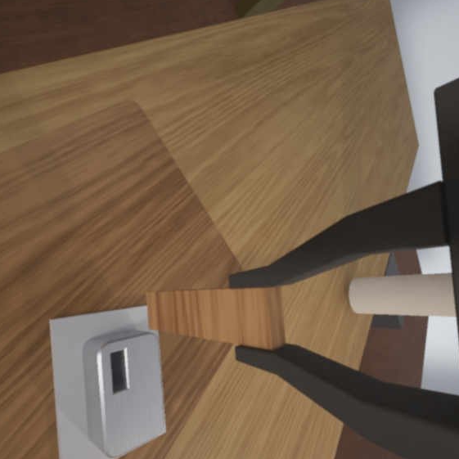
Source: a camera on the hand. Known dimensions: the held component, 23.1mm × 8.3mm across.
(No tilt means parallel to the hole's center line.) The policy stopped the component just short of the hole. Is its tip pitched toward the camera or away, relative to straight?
Its tip is pitched away from the camera.

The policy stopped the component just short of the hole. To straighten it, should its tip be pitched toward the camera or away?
Its tip should be pitched toward the camera.

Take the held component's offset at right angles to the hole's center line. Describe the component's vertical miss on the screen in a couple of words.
Too far up

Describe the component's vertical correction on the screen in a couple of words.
Move it down

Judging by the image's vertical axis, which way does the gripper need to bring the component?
Down

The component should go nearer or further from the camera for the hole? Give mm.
Nearer, 6.1 mm.
